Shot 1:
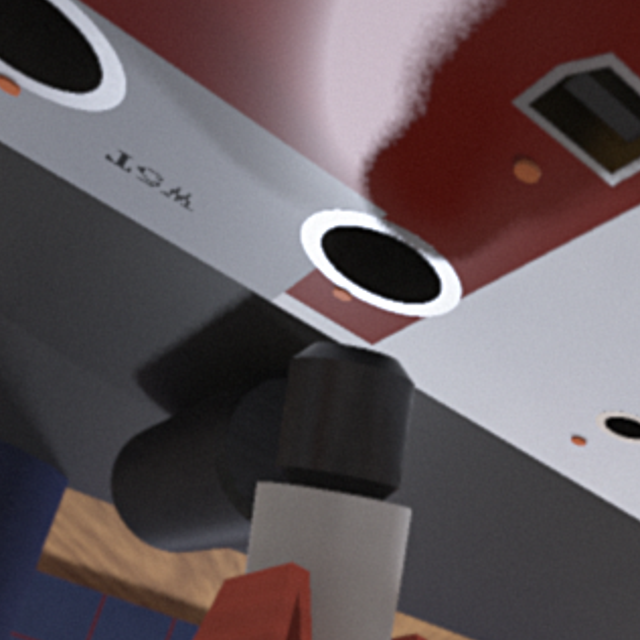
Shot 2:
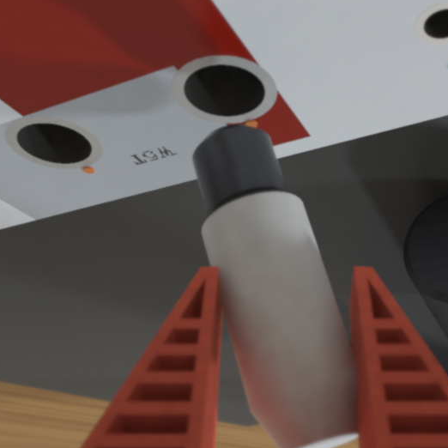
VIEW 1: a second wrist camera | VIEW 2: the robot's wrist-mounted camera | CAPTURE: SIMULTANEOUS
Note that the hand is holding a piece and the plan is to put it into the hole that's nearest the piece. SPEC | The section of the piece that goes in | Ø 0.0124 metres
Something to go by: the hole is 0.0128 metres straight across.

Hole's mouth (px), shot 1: (381, 266)
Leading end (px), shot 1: (356, 354)
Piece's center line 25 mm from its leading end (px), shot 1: (319, 605)
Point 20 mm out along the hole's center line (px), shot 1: (315, 450)
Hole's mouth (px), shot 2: (224, 91)
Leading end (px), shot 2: (228, 142)
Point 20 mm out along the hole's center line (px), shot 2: (221, 204)
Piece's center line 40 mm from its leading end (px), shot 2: (304, 388)
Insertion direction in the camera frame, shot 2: [0.00, -0.94, 0.34]
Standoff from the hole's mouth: 9.2 mm
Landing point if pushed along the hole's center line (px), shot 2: (230, 92)
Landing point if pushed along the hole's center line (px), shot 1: (386, 272)

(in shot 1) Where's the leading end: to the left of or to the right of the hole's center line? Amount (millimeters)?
Right, 0.6 mm

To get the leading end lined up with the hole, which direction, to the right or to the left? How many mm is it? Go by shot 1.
Left, 0.6 mm

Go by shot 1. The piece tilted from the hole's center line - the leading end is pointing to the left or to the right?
Left

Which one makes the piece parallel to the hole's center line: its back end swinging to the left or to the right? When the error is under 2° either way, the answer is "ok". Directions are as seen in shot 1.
Left

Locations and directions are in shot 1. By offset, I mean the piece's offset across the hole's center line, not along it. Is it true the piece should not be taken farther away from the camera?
Yes

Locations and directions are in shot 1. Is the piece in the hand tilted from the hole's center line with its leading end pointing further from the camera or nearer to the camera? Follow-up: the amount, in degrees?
Nearer, 11.3°

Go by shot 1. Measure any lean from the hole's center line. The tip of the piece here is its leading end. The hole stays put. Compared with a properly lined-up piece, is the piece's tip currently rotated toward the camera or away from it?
The tip is rotated 11.3° toward the camera.

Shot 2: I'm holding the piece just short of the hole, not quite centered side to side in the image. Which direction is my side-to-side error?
Rightward.

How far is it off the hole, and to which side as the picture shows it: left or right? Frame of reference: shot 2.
0.9 mm to the right

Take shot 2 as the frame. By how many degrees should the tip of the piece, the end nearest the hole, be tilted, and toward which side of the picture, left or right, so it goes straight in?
16.0° to the right
